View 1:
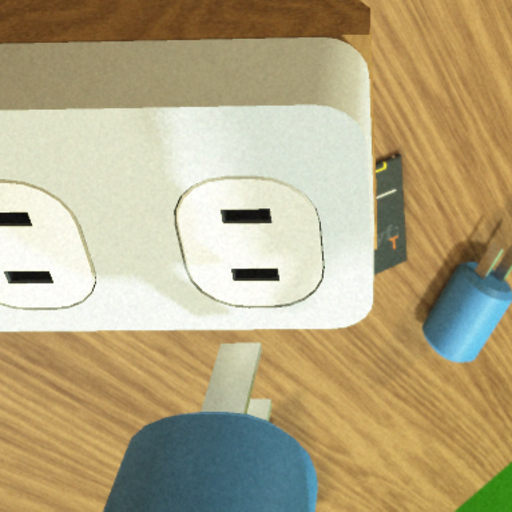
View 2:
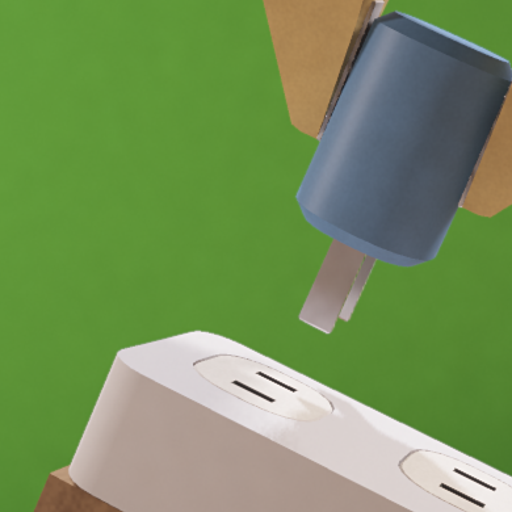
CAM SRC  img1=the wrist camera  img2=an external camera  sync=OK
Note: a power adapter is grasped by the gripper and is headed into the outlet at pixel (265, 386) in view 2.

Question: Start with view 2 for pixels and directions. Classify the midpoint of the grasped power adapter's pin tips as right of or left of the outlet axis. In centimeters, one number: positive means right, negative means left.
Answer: 0.5
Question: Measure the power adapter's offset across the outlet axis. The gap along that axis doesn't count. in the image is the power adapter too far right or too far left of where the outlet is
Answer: too far right
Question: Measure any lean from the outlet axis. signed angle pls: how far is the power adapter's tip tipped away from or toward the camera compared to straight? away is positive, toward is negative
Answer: +5°
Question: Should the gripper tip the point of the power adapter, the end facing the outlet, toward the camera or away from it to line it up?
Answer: Toward the camera
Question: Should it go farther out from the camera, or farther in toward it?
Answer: Farther in toward the camera, 17 mm.
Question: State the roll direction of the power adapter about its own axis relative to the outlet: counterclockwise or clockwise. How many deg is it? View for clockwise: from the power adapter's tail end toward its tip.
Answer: 2° counterclockwise
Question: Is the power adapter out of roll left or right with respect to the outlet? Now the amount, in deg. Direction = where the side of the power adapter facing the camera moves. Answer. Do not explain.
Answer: 2° right
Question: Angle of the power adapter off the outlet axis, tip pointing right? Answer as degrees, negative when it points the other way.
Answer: -1
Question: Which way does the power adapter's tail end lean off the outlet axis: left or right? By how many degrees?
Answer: 1° right
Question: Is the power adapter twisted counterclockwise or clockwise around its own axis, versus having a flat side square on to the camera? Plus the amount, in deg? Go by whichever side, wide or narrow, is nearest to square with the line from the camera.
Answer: 10° clockwise
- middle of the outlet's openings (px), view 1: (250, 246)
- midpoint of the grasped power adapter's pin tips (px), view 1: (247, 373)
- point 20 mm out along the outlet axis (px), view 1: (231, 344)
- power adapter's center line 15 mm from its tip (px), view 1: (228, 451)
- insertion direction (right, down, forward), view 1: [0.02, -0.59, 0.81]
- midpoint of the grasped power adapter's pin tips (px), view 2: (323, 320)
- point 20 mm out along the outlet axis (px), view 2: (311, 278)
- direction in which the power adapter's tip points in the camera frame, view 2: [-0.41, 0.90, 0.14]
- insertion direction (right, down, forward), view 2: [-0.39, 0.92, 0.05]
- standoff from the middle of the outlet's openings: 1.1 cm
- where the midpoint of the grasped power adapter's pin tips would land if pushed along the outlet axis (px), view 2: (299, 376)
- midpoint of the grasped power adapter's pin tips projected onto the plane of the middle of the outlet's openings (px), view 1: (256, 320)
